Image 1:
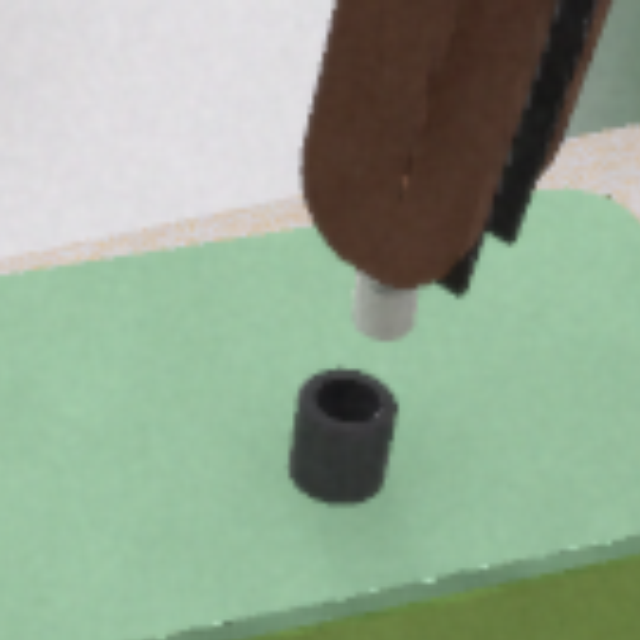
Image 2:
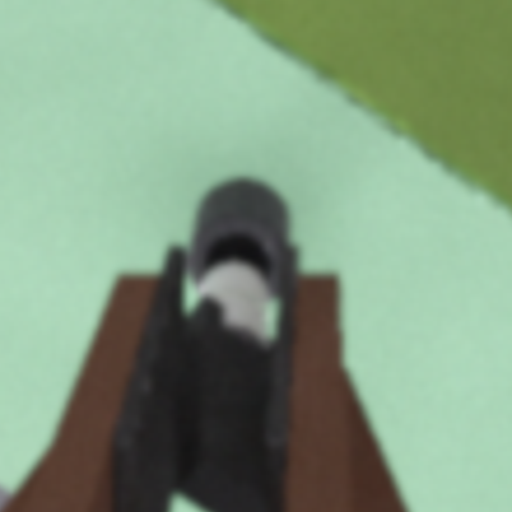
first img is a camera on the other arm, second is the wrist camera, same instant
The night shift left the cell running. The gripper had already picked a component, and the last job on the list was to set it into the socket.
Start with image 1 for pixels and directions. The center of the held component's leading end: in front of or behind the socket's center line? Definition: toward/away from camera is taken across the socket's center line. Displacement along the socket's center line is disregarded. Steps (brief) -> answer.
Image 1: tip at (382, 320), socket at (348, 399)
Image 2: tip at (233, 294), socket at (237, 265)
Let g be the gap along the axis, d the offset away from image 1's camera, and s the offset to the right in image 1
s ≈ 1.9 mm
In image 1 it looks 7.1 mm out along the axis: 0.78 g + 0.63 d = 7.1
In image 2 it looks -0.1 mm across the axis (right is positive): -0.85 d - 0.52 s = -0.1
Solving: g = 9.9 mm, d = -1.0 mm
=> in front
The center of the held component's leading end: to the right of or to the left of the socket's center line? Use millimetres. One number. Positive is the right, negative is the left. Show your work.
Tip at (382, 320), socket at (348, 399)
Gap along the axis ≈ 10.0 mm
Pushed straight in, it lands at (367, 410)
Its miss has a component of 20.3 px to the right
Scale that way ≈ 10.72 px/mm
Offset = 20.3 / 10.72 = 1.9 mm
=> +1.9
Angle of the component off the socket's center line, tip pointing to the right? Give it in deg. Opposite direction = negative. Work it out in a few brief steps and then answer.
Tip at (382, 320)
10 mm back along its center line: (396, 224)
If it were straight, that would be at (399, 221)
The difference has a component of 2.2 px to the left
At about 11.71 px/mm, that's 2.2 / 11.71 = 0.2 mm
Its tail end leans asin(0.2 / 10) = 1° that way, so its tip points to the right
=> +1
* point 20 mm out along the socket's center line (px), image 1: (378, 209)
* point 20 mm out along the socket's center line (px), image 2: (223, 381)
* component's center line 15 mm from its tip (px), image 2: (230, 388)
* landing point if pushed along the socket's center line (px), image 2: (239, 242)
